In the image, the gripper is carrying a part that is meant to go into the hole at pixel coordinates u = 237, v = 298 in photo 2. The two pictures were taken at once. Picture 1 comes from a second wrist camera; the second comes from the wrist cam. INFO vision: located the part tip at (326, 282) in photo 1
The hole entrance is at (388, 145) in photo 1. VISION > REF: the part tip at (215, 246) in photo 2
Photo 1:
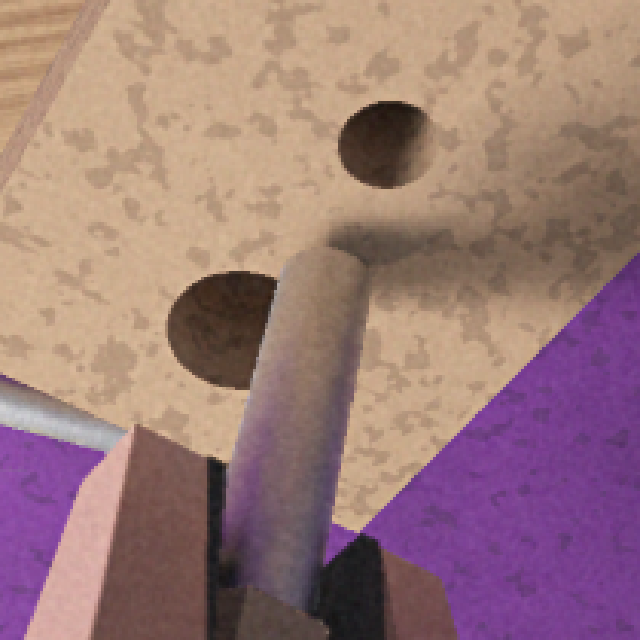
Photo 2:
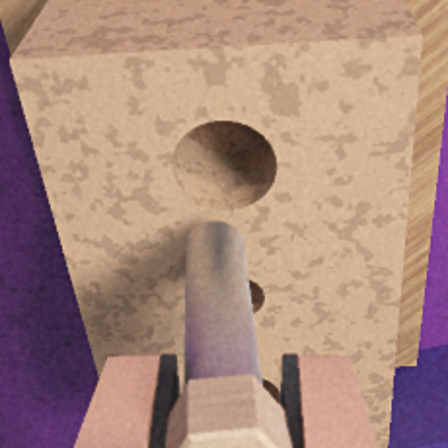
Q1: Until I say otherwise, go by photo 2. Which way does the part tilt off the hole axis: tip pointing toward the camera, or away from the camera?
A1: away

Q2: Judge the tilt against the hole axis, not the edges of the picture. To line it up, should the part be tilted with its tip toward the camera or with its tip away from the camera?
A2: Tilt it 10° with its tip toward the camera.

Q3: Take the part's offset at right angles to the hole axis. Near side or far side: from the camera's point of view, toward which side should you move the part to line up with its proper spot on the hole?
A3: Far side

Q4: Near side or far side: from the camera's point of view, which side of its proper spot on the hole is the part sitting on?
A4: Near side

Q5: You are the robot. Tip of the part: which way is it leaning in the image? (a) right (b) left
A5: b

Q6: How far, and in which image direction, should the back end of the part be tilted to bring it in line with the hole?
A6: 4° to the left
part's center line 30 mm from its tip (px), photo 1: (270, 532)
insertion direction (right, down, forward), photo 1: [0.00, -0.60, 0.80]
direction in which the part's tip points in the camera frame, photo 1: [0.16, -0.66, 0.73]
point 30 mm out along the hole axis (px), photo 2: (234, 443)
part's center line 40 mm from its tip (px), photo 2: (225, 422)
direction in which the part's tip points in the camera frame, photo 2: [-0.07, -0.46, 0.89]
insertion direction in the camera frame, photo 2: [0.00, -0.60, 0.80]
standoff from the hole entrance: 0.003 m
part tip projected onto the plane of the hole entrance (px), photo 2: (215, 233)
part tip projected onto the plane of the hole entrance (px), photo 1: (326, 262)
